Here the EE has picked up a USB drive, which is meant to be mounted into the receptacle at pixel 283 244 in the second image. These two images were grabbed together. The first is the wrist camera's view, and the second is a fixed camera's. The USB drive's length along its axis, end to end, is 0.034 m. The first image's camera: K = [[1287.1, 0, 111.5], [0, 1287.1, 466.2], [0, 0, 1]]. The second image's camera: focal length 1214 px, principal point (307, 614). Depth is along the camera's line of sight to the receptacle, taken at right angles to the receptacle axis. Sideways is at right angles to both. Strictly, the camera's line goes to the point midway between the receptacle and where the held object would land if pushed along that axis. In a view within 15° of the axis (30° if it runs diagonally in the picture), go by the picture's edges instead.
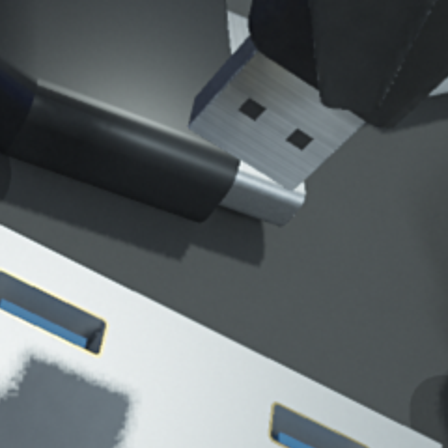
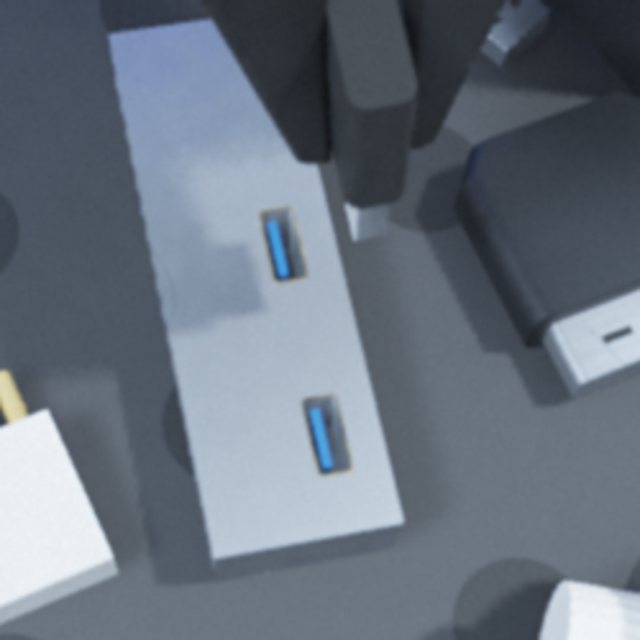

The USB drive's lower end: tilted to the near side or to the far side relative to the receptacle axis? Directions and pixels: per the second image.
far side

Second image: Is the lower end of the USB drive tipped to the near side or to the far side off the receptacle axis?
far side

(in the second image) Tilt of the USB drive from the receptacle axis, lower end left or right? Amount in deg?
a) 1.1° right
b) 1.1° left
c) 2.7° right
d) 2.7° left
c

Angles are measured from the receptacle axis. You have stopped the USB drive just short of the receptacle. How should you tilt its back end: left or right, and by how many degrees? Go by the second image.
Right, 2.7°

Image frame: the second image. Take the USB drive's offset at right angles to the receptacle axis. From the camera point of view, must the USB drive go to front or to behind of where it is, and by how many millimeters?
To behind, 5.1 mm

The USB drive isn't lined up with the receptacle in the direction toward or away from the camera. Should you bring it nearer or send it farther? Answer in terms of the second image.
Farther
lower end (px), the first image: (243, 145)
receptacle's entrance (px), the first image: (48, 312)
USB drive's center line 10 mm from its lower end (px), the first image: (308, 77)
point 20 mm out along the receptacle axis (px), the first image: (141, 183)
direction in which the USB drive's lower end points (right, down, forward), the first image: [-0.49, 0.41, 0.77]
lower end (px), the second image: (360, 199)
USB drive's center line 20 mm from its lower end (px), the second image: (366, 117)
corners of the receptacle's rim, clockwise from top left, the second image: (259, 212), (291, 207), (307, 277), (275, 282)
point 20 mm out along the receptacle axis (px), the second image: (287, 169)
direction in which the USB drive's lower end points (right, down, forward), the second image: [0.01, 0.17, 0.99]
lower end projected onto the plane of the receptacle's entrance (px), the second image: (348, 280)
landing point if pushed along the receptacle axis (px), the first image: (131, 287)
